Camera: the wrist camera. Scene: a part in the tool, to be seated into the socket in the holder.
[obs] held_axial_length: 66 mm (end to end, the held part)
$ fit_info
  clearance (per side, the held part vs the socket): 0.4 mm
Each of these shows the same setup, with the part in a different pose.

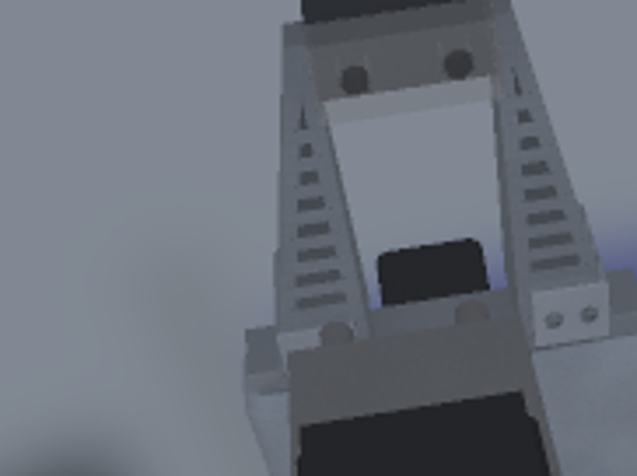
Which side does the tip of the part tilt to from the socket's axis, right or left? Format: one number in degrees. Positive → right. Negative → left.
0
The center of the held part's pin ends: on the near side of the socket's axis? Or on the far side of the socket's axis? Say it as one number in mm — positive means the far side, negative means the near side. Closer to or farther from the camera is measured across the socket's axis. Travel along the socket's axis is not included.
0
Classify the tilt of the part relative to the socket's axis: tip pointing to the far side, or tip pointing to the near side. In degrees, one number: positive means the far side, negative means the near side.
0
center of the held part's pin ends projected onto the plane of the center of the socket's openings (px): (370, 81)
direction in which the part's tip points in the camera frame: [-0.14, -0.71, 0.69]

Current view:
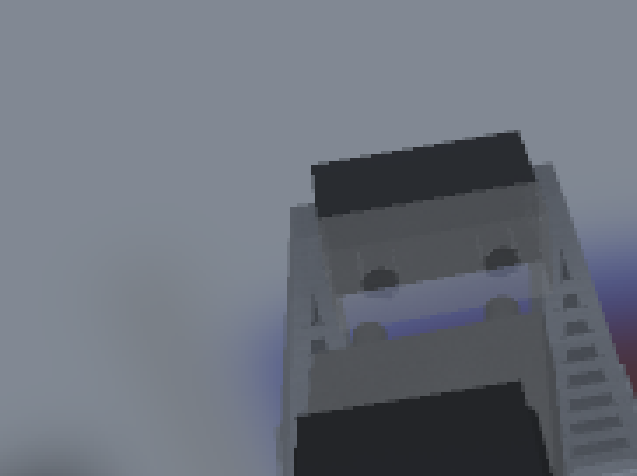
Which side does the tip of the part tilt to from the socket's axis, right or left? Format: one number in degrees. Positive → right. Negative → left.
8
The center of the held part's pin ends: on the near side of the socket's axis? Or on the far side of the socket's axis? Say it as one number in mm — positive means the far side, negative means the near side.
-5
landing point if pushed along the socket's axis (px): (420, 248)
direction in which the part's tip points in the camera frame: [-0.02, -0.72, 0.69]

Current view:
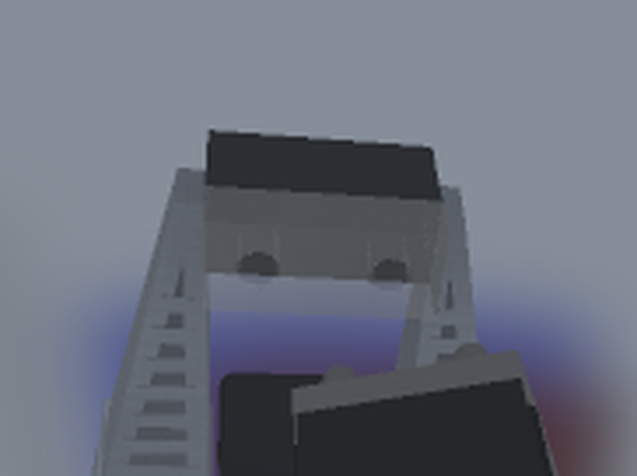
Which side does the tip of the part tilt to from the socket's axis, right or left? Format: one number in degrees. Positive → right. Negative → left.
-1
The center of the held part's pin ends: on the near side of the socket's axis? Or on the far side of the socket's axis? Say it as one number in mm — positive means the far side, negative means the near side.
9
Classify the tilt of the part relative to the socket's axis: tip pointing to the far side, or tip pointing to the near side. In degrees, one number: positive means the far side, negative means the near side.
9
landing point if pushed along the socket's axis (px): (398, 315)
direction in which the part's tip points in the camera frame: [-0.15, -0.59, 0.79]

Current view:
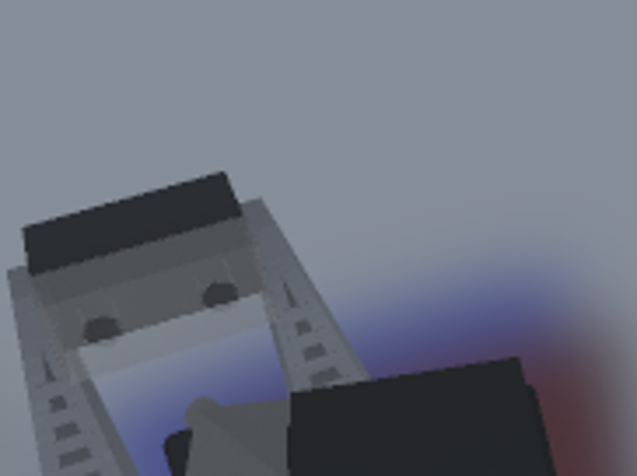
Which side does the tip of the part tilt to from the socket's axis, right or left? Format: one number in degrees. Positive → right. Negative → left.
-22
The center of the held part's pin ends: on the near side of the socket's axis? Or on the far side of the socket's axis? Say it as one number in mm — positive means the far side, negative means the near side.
-4
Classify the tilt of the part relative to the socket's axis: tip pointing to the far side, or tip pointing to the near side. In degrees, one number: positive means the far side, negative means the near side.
3
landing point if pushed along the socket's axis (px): (211, 277)
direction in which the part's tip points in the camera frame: [-0.68, -0.44, 0.59]

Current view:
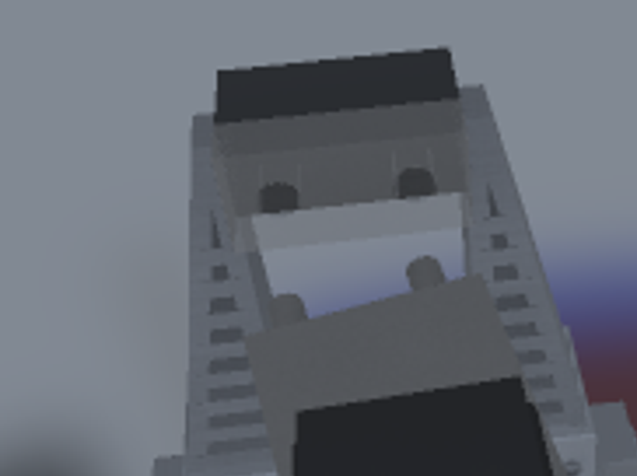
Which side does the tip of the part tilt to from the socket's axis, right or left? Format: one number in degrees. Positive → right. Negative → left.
-11
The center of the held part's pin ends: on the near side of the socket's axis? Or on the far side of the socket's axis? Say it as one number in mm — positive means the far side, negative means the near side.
5
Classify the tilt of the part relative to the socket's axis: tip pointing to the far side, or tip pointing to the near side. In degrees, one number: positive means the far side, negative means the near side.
-9
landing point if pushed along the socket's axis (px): (349, 224)
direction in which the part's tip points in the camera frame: [-0.30, -0.78, 0.55]

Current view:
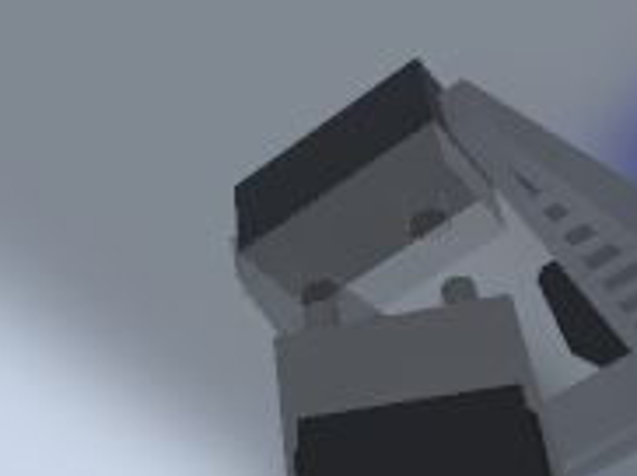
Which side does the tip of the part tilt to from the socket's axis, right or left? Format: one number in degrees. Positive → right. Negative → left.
0
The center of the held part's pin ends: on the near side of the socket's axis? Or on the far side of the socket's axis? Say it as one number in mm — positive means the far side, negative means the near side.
2
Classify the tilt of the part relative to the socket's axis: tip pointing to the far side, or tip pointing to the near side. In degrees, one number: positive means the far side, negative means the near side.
0
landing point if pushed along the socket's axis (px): (384, 270)
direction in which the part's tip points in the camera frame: [-0.19, -0.76, 0.62]
